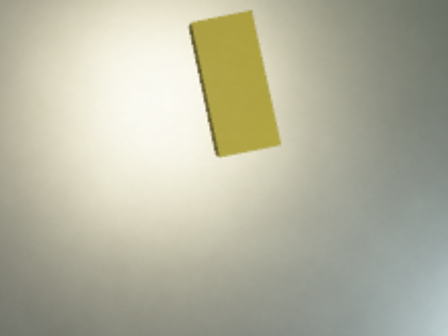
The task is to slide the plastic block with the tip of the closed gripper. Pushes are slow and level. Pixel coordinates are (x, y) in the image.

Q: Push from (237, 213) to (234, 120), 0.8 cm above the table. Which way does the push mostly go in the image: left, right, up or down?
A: up

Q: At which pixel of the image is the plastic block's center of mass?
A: (233, 83)

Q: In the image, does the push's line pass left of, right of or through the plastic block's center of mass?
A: Through it

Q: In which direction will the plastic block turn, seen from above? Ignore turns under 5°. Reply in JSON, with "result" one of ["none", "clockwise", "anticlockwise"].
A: {"result": "none"}
